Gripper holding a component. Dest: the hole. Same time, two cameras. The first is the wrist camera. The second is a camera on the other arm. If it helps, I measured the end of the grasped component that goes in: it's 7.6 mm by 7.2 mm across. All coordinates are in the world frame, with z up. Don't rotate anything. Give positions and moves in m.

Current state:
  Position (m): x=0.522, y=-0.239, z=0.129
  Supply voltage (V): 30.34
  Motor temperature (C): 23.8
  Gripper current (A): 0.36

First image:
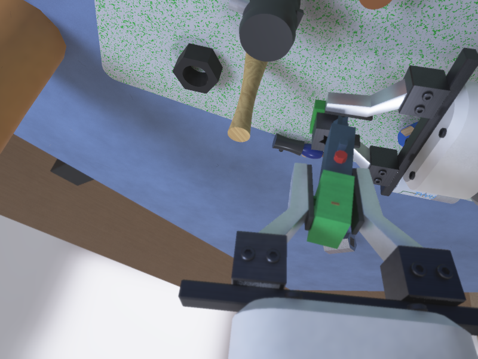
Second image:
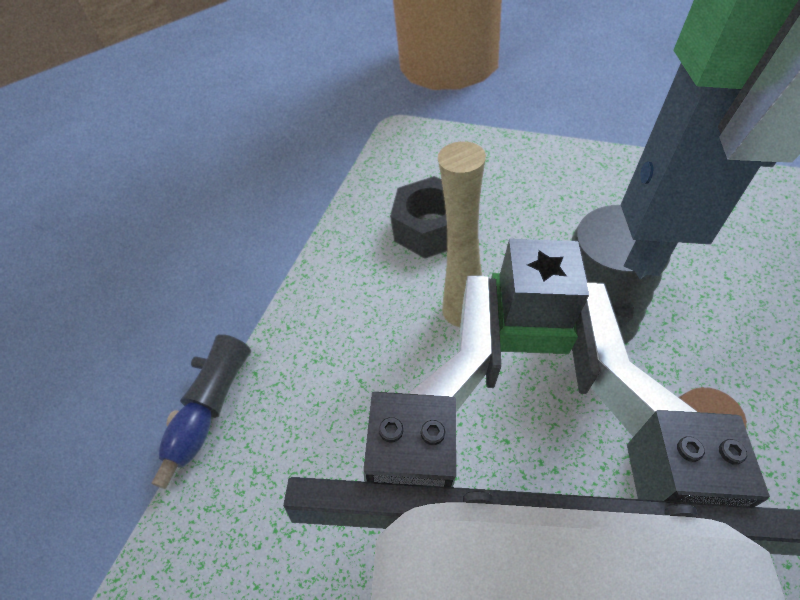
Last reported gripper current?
0.36 A
